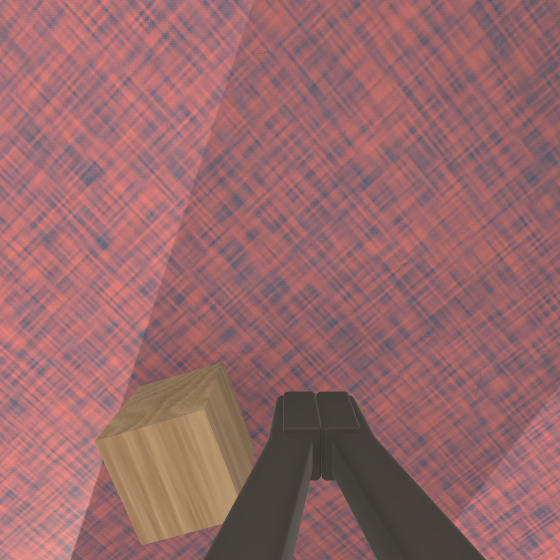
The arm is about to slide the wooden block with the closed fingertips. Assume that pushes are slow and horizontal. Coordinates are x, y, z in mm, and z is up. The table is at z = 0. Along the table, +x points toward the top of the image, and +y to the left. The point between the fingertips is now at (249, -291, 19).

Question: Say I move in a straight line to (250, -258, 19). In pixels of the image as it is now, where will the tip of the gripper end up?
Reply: (207, 413)

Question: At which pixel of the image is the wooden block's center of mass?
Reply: (186, 444)

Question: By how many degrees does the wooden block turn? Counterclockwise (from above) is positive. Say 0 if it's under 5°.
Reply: 32
